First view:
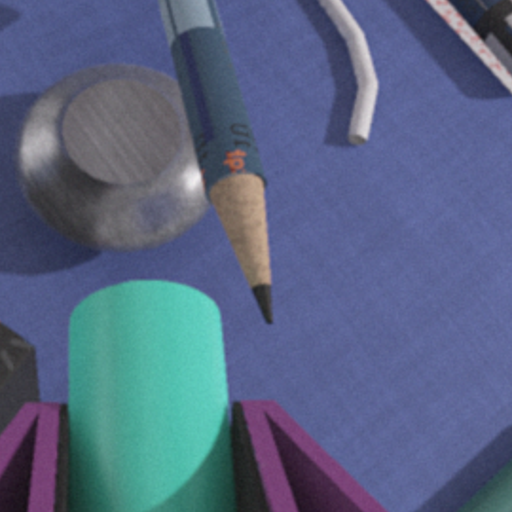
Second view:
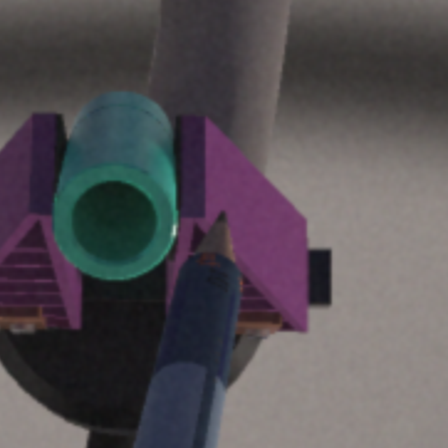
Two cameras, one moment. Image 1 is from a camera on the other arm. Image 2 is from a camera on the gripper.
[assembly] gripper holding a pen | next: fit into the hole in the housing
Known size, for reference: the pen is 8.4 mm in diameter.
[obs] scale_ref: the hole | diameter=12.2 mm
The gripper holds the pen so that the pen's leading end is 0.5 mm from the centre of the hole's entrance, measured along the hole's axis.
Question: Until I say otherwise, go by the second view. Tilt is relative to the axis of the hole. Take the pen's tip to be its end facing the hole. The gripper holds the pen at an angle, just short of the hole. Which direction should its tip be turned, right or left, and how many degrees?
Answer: Left, 8 degrees

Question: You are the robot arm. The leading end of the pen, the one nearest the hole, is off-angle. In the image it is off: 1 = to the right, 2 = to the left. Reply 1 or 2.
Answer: 1

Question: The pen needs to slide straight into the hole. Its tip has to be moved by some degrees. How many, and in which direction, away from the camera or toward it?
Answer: 6 degrees, away from the camera.

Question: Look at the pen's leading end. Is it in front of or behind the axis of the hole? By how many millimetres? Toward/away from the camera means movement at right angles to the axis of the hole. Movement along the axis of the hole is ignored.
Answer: in front, 1.2 mm

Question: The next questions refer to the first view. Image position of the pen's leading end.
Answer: (269, 323)

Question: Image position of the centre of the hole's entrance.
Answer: (144, 320)

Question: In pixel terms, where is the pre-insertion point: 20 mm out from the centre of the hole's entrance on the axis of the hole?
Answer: (139, 191)

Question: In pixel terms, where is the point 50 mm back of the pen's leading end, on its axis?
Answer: (192, 23)

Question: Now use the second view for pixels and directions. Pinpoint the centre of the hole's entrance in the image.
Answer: (113, 222)

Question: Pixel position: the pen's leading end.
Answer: (223, 213)

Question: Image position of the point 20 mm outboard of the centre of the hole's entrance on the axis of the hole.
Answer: (108, 277)

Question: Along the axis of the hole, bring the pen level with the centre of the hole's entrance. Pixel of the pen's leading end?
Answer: (222, 212)

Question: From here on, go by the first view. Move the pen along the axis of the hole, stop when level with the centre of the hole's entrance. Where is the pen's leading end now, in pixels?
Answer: (270, 326)
